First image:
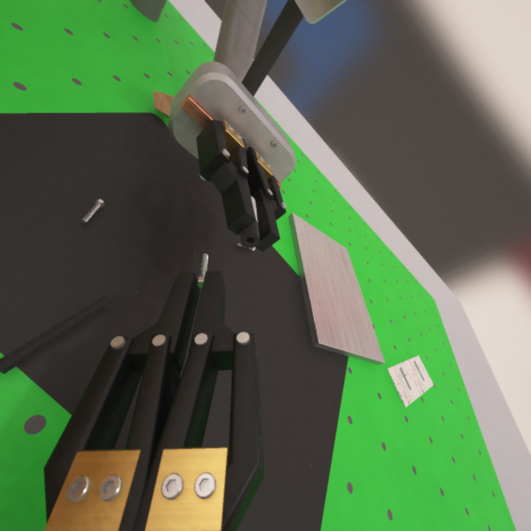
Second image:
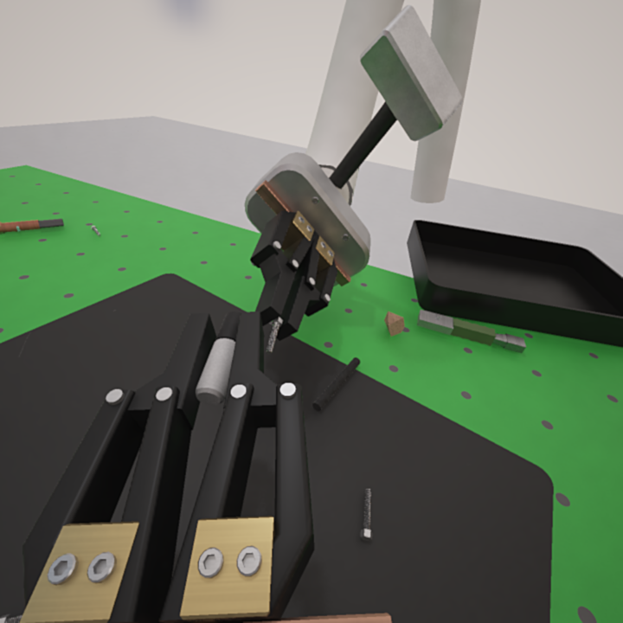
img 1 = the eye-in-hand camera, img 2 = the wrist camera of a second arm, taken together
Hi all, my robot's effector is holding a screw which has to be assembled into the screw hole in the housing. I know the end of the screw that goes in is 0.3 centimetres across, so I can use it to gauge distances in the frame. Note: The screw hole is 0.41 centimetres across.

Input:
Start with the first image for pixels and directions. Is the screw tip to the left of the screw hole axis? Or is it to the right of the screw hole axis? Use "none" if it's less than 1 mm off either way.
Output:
Left

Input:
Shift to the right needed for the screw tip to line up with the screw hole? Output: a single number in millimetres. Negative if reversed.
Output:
+23.4

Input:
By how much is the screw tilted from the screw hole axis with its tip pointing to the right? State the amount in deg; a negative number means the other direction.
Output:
+1

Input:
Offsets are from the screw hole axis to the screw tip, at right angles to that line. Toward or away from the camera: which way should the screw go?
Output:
Toward the camera

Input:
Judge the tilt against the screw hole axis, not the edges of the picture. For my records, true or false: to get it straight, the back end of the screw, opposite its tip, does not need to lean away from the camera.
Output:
False

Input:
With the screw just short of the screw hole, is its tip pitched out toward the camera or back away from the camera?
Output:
Back away from the camera

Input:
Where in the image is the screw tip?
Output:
[205, 255]

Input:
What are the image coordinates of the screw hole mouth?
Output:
[250, 240]

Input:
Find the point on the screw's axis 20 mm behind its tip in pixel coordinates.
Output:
[202, 281]

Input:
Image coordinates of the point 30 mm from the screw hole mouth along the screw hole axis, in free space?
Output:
[253, 282]

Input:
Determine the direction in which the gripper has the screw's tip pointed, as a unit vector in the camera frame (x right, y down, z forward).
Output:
[-0.09, -0.67, 0.74]

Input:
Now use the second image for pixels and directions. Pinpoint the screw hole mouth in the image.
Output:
[236, 320]

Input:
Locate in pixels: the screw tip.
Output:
[268, 352]

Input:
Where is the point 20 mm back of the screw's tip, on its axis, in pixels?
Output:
[277, 322]

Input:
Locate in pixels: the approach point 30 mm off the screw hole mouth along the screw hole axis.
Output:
[251, 278]

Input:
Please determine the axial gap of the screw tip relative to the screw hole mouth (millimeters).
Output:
2.0 mm

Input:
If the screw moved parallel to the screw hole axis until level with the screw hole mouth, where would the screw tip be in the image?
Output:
[268, 355]

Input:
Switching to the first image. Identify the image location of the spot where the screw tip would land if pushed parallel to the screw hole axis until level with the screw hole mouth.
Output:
[205, 253]

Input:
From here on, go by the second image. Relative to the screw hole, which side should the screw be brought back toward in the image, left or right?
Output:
Left

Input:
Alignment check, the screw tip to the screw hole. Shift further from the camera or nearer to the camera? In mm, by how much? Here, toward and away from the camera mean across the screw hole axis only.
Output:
Nearer, 18.0 mm
